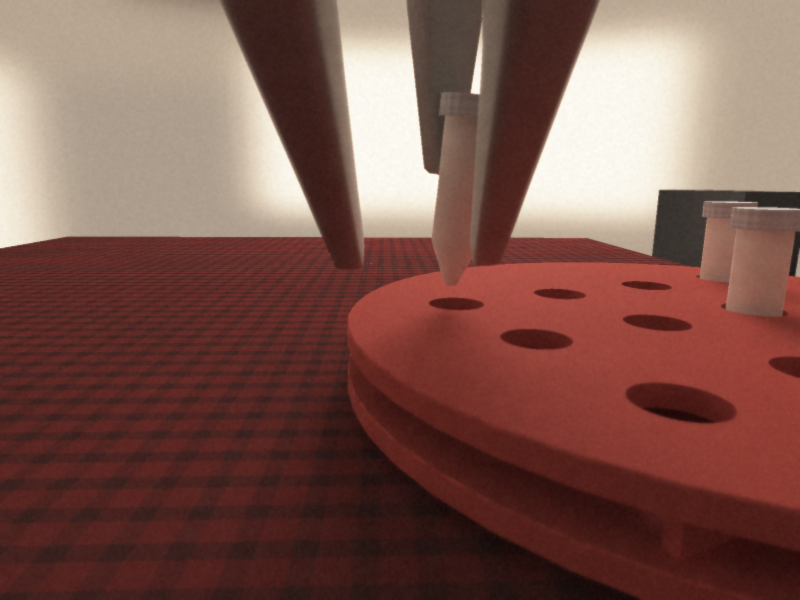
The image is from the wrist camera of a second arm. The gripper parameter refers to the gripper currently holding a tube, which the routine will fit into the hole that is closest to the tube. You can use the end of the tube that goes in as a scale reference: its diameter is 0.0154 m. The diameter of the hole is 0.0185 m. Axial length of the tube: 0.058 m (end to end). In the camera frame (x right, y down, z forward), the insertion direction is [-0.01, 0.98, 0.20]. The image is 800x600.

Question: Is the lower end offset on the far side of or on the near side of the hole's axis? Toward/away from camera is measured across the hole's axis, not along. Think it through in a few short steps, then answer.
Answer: Lower end at (450, 284), hole at (456, 303)
Gap along the axis ≈ 7.2 mm
Pushed straight in, it lands at (449, 305)
Its miss has a component of 2.3 px to the near side
Scale that way ≈ 0.69 px/mm
Offset = 2.3 / 0.69 = 3.3 mm
=> Near side
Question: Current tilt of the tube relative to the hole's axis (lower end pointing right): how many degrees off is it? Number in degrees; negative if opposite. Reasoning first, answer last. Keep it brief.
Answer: Lower end at (450, 284)
50 mm back along its center line: (470, 124)
If it were straight, that would be at (454, 124)
The difference has a component of 16.0 px right
At about 3.32 px/mm, that's 16.0 / 3.32 = 4.8 mm
Its tail end leans asin(4.8 / 50) = 6° that way, so its lower end points left
=> -6
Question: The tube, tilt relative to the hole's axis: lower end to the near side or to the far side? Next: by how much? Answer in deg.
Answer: 5° to the far side
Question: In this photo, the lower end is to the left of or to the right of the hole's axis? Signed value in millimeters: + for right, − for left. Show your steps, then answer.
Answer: Lower end at (450, 284), hole at (456, 303)
Gap along the axis ≈ 7.2 mm
Pushed straight in, it lands at (449, 305)
Its miss has a component of 6.5 px left
Scale that way ≈ 3.03 px/mm
Offset = 6.5 / 3.03 = 2.1 mm
=> -2.1
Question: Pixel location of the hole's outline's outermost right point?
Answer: (484, 304)
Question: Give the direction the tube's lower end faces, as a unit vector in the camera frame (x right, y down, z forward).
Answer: [-0.09, 0.95, 0.29]
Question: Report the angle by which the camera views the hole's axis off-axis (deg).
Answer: 77
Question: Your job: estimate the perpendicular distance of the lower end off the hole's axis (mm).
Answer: 4.0
